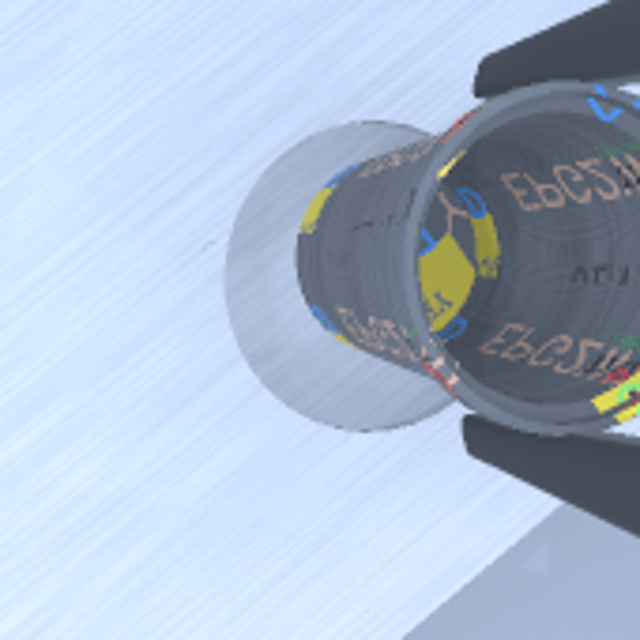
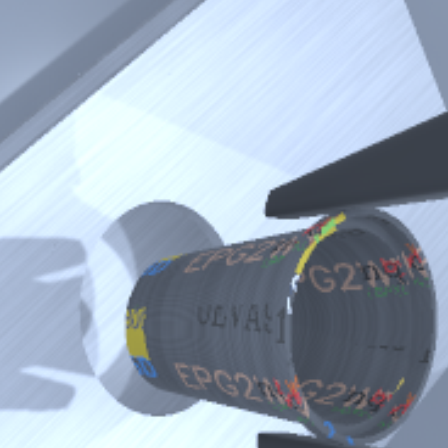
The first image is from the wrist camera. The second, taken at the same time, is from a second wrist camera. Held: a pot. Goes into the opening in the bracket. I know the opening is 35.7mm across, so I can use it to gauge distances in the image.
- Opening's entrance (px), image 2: (163, 309)
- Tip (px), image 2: (176, 324)
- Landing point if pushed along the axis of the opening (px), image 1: (375, 256)
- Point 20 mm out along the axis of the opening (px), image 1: (464, 281)
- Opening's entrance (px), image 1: (373, 277)
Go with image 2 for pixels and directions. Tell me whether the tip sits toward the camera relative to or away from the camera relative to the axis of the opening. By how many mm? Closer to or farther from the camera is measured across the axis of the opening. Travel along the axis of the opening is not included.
0.3 mm toward
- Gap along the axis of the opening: 3.2 mm
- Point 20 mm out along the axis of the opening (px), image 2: (262, 309)
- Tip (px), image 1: (389, 256)
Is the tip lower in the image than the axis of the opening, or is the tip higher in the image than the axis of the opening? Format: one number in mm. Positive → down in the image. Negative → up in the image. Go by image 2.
2.4
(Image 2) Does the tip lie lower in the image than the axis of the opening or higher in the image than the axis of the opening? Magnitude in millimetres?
2.4 mm lower
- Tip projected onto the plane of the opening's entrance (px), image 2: (162, 324)
